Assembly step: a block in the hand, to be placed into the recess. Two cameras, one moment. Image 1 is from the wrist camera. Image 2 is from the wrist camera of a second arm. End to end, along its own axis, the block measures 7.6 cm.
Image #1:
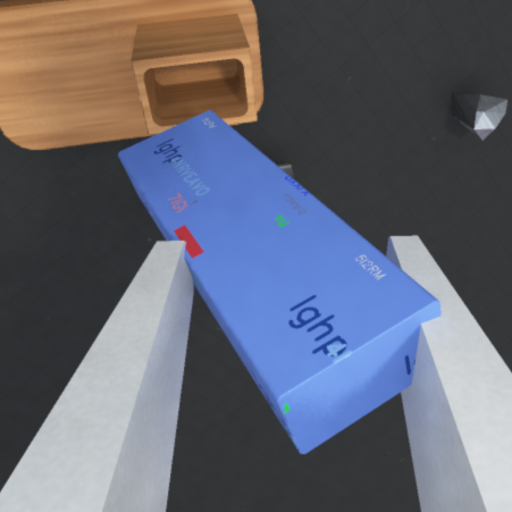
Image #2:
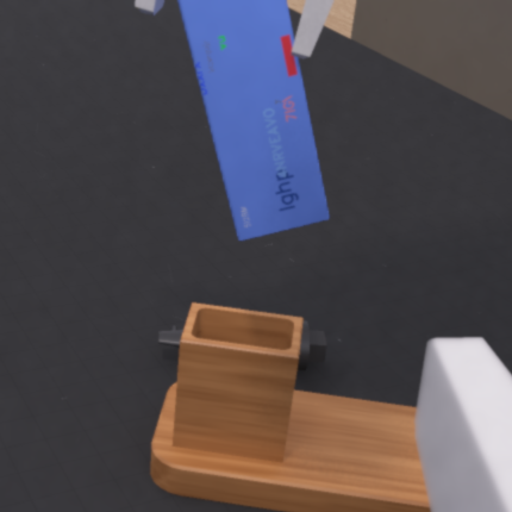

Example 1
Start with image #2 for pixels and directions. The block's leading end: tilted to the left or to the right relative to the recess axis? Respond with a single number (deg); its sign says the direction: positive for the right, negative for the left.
18
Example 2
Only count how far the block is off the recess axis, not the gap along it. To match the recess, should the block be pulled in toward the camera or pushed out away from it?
Pulled in
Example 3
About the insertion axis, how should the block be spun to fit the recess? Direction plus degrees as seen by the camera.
CW 11°
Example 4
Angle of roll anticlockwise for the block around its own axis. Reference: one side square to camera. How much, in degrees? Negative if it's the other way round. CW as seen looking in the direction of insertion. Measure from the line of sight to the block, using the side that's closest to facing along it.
1
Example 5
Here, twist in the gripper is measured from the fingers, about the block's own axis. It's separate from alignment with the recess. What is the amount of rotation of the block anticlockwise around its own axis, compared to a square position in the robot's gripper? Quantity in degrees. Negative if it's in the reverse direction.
14
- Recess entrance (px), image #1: x=197, y=93
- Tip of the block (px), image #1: x=175, y=154
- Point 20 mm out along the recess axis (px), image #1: x=200, y=124
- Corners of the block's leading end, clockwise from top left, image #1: x=116, y=152, x=211, y=108, x=228, y=156, x=140, y=200
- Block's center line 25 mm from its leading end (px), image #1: x=216, y=202
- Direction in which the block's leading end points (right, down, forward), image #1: [-0.46, -0.48, 0.74]
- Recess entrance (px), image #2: x=243, y=328
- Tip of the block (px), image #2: x=281, y=220
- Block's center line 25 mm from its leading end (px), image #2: x=260, y=125
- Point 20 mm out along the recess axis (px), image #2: x=251, y=261
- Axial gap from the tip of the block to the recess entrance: 31.9 mm
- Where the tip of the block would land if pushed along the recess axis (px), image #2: x=267, y=329
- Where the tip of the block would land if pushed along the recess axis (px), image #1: x=174, y=100
